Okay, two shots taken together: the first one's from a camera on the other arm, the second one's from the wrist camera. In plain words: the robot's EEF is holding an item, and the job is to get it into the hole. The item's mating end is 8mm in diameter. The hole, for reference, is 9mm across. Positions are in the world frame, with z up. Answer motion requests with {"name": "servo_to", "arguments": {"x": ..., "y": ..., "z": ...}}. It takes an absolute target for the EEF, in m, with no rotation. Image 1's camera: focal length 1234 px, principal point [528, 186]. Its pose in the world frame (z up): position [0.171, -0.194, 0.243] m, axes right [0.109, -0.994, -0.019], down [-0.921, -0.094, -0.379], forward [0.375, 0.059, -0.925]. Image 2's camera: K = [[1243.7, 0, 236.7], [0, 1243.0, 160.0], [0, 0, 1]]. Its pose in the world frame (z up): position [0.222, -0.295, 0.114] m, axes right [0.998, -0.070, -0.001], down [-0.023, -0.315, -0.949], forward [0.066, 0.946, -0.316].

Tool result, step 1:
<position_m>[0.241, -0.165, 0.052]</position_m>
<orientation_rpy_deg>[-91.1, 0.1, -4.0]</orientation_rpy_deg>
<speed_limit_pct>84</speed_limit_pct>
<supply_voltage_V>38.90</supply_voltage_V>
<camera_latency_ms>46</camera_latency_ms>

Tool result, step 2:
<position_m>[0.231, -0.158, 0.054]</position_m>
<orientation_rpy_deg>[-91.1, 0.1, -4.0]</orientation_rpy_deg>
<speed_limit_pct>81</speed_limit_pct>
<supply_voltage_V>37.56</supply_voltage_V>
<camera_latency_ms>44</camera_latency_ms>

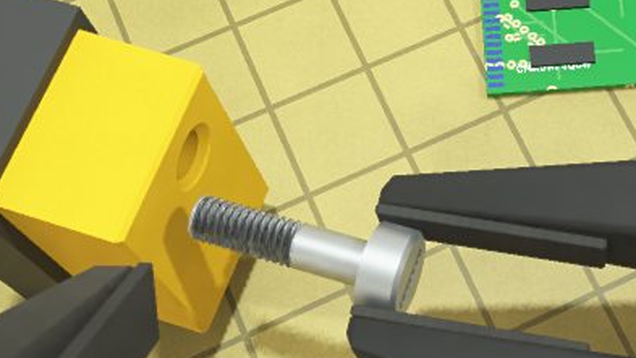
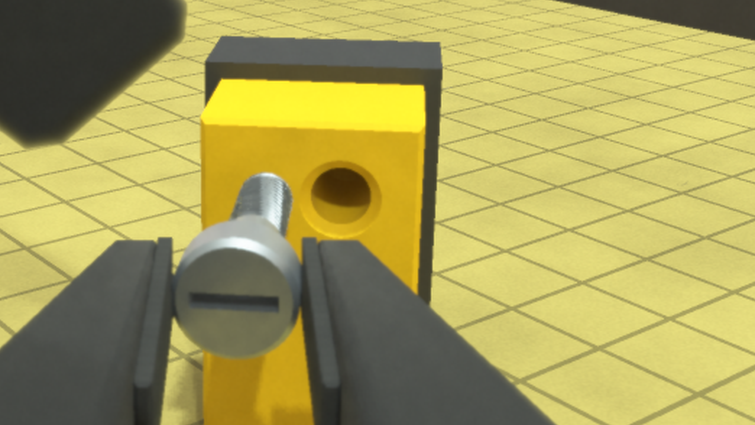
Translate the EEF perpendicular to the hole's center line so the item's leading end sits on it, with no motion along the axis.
{"name": "servo_to", "arguments": {"x": 0.241, "y": -0.160, "z": 0.052}}
